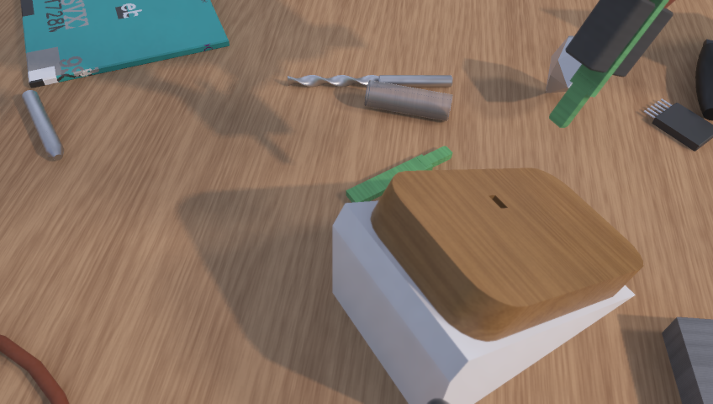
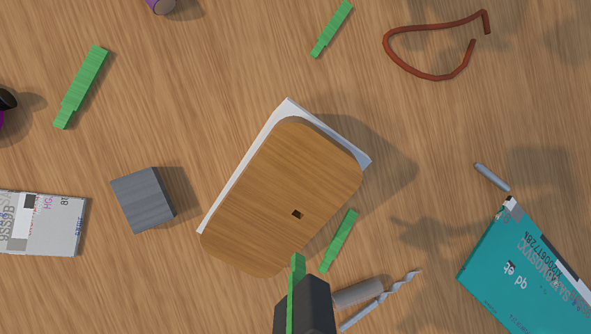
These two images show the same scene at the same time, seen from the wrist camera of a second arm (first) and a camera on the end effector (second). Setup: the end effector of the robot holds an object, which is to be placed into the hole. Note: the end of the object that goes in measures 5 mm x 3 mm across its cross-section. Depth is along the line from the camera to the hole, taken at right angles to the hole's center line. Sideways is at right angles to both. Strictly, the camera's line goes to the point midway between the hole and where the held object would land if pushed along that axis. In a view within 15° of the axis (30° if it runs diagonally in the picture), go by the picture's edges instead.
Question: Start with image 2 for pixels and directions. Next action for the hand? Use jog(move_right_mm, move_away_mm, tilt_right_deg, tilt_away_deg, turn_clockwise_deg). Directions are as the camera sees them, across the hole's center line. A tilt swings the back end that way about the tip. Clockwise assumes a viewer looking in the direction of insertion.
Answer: jog(0.0, 0.0, 0, 0, 0)

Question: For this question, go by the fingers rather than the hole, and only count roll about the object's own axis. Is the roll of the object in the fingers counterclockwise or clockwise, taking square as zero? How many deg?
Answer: Can't tell exactly from this view: somewhere between 19° clockwise and 10° counterclockwise. I'd look again from closer, or from another side.
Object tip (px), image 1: (556, 123)
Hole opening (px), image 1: (498, 201)
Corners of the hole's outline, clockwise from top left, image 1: (488, 195), (495, 195), (508, 207), (501, 208)
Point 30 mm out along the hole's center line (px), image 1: (559, 119)
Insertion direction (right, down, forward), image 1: [-0.43, 0.74, 0.51]
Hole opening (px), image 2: (297, 214)
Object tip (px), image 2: (298, 255)
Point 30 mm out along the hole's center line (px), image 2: (298, 258)
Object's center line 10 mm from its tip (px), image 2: (298, 275)
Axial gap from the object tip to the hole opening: 28.8 mm
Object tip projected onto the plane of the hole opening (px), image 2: (297, 214)
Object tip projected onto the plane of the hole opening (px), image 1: (498, 201)
